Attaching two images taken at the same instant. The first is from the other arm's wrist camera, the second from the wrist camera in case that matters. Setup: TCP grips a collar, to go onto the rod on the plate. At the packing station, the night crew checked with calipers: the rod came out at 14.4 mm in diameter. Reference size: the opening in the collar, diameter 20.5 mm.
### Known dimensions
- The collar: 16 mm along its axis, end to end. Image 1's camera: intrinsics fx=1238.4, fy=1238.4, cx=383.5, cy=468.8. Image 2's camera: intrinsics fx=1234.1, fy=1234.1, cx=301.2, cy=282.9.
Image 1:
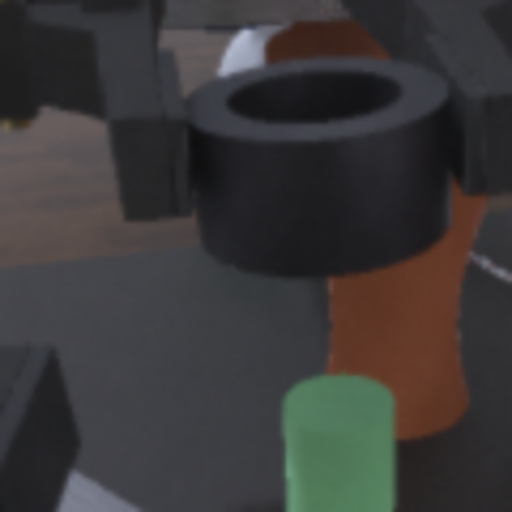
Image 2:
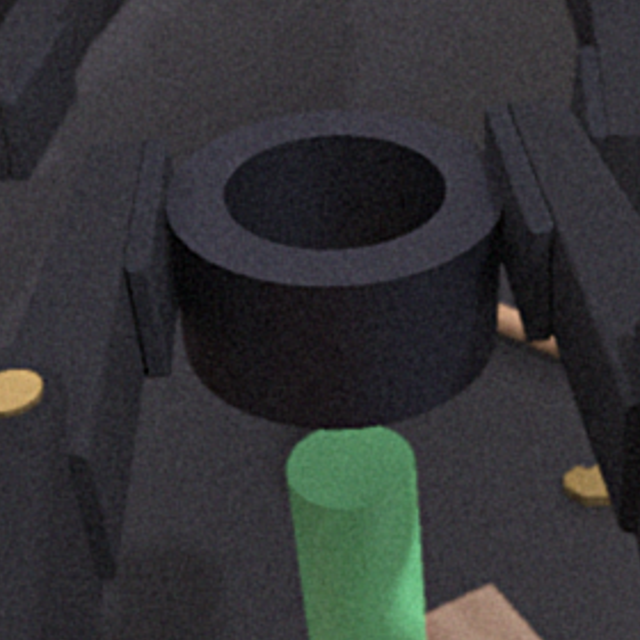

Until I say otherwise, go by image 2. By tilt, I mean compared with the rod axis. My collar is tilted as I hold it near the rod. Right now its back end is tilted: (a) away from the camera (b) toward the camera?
b
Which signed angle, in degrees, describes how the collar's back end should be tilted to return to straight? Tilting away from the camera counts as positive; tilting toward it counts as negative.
+2°
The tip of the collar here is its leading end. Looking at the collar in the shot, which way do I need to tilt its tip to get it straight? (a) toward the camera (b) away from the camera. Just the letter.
a
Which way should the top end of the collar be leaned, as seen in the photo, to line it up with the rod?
Left
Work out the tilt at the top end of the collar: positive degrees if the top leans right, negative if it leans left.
+3°
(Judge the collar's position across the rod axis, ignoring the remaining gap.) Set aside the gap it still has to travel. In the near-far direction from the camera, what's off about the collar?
It's too near the camera.
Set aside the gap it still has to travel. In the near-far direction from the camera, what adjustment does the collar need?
Move it farther from the camera.
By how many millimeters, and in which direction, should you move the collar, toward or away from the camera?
5 mm away from the camera
